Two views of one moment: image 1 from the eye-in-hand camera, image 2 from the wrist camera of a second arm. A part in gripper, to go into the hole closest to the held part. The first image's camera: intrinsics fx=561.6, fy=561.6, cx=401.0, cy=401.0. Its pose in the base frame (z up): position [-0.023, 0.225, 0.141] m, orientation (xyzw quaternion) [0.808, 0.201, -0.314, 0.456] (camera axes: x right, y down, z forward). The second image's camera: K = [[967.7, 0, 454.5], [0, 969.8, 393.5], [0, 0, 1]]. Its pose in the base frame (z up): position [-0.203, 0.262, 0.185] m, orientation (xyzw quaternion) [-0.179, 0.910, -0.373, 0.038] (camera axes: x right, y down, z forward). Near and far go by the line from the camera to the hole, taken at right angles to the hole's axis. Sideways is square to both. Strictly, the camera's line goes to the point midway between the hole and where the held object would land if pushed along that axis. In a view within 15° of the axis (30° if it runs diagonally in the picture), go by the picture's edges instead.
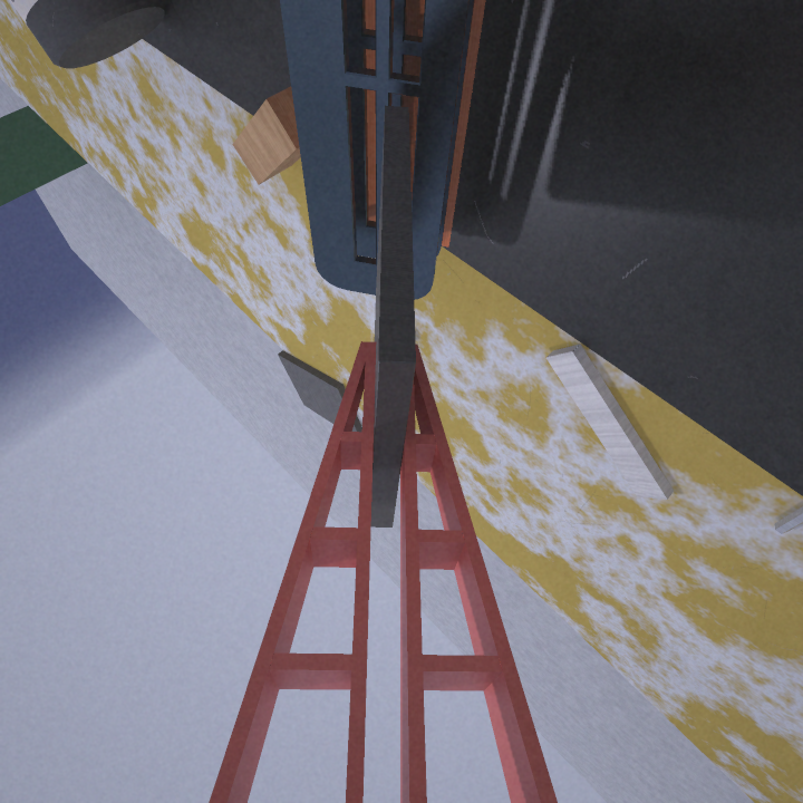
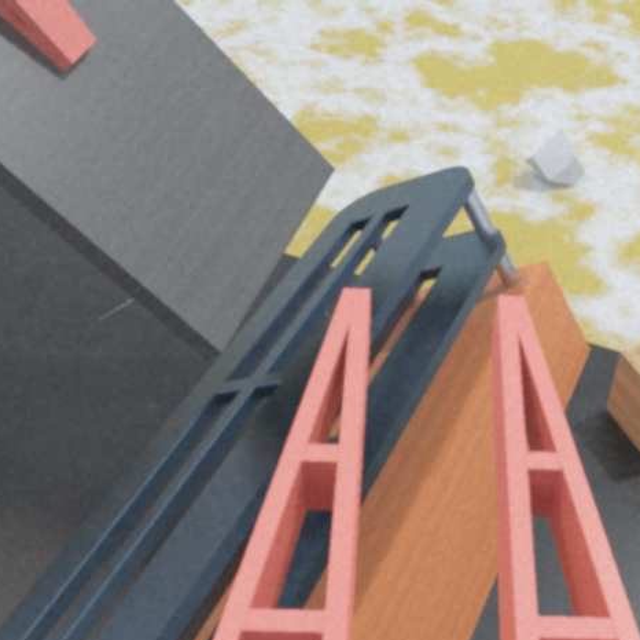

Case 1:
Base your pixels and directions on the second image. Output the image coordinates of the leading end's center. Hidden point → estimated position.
(276, 257)
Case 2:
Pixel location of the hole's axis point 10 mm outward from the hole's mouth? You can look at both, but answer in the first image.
(393, 218)
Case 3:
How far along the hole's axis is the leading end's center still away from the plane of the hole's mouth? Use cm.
1.13 cm
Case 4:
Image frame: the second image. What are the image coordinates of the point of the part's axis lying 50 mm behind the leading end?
(96, 87)
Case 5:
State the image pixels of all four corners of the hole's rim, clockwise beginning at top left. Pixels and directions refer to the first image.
(389, 93), (418, 98), (407, 270), (386, 267)
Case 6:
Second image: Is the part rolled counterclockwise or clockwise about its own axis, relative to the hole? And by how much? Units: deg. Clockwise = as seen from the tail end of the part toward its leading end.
Clockwise, 1°
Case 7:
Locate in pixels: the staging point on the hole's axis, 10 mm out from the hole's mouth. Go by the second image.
(282, 256)
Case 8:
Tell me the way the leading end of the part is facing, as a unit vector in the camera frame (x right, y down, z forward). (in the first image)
[-0.01, -0.80, 0.60]
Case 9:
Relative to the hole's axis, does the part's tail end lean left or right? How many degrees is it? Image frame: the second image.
Left, 13°
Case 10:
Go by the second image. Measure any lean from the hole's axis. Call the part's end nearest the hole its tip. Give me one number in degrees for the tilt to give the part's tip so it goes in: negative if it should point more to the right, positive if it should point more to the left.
+13°
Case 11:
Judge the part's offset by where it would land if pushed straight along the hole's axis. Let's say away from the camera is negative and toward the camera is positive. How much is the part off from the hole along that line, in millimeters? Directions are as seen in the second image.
+2.5 mm
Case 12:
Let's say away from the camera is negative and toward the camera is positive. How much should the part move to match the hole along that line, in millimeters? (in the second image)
-2.5 mm
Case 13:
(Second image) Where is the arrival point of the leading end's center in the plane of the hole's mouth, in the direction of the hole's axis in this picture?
(302, 297)
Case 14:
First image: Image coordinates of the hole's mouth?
(399, 196)
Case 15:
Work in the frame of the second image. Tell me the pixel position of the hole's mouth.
(305, 291)
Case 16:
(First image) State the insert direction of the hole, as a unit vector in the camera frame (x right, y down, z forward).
[0.20, -0.84, 0.50]
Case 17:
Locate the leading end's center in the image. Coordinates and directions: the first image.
(389, 213)
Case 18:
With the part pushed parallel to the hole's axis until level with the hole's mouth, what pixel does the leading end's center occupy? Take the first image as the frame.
(397, 188)
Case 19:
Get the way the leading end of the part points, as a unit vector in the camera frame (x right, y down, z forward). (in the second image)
[0.64, 0.62, 0.46]
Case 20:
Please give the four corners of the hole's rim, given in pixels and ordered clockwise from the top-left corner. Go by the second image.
(350, 221), (373, 215), (250, 376), (225, 381)
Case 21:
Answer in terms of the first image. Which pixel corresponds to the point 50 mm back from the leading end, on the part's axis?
(388, 338)
